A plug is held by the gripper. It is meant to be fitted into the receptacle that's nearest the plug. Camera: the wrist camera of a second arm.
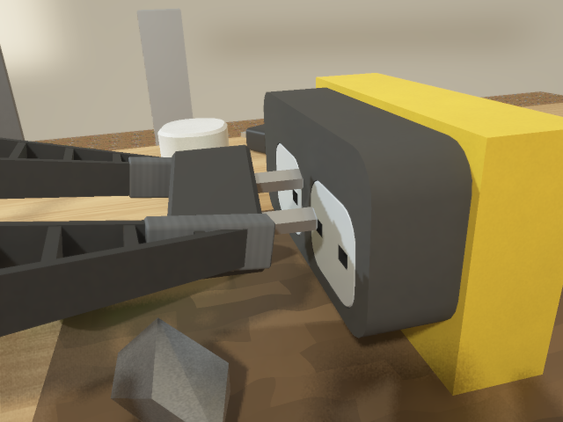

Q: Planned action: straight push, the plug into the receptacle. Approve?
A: No. Tilt the plug's tail end 6° to the near side, pivoting on its leading end. Turn it 14° counterclockwise, as seen from its tail end. Move the plug 0.015 m toward the bottom of the picture and 0.002 m to the near side. Then slide it straight in.
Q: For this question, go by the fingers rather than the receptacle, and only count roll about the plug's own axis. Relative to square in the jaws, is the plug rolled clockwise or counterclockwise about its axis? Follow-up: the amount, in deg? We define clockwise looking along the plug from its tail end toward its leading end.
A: Clockwise, 14°
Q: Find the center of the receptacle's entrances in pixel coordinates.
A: [330, 241]
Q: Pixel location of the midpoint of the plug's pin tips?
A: [308, 197]
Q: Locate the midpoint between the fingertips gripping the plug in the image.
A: [239, 203]
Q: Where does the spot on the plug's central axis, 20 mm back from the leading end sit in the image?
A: [245, 203]
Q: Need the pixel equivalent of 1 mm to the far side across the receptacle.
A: 1.0
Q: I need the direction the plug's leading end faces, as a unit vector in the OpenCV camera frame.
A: [0.99, -0.11, 0.10]
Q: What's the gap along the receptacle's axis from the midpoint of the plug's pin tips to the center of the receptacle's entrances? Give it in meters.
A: 0.004 m
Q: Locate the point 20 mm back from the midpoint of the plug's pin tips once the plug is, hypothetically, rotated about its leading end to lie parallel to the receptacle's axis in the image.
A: [246, 205]
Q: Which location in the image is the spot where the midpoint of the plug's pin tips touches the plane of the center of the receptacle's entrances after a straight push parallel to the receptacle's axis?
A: [321, 195]
